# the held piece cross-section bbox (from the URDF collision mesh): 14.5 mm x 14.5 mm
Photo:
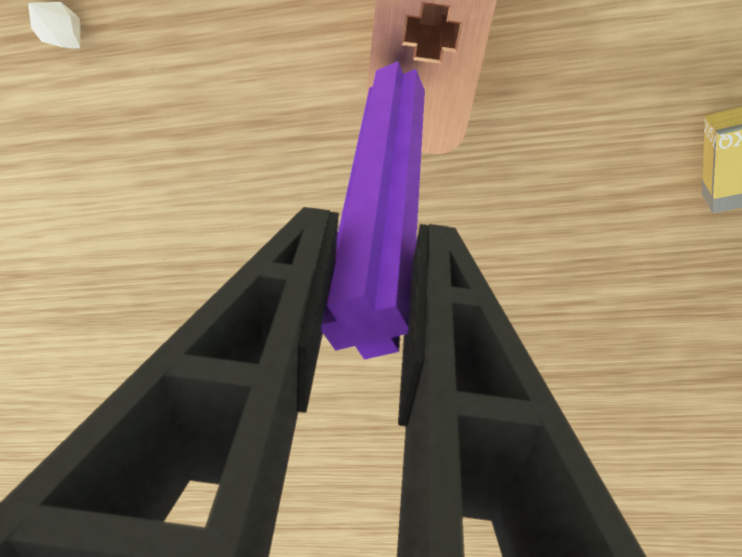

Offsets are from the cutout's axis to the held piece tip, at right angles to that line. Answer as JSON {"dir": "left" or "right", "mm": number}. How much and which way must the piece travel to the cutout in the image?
{"dir": "right", "mm": 8.4}

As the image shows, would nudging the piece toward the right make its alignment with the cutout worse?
No

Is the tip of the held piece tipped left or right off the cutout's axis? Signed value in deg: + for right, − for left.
0.0

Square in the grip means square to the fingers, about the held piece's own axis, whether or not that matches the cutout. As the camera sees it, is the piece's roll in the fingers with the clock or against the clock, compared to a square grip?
against the clock

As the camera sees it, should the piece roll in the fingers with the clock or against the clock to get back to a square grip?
with the clock

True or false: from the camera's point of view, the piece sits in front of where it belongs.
False

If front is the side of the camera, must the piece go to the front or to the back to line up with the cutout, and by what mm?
To the front, 12.9 mm.

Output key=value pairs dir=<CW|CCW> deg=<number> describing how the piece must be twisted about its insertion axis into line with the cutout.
dir=CW deg=30.3

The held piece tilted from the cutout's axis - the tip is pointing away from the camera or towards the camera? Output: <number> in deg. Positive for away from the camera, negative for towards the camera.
0.3

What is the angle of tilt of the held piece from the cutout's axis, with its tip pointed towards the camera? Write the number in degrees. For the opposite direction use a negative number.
-0.3
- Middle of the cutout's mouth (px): (431, 33)
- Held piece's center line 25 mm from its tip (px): (391, 131)
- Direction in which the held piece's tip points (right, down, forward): [0.09, -0.68, 0.73]
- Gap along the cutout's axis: 9.0 mm
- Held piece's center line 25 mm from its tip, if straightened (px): (391, 131)
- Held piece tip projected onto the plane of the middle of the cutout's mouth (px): (398, 75)
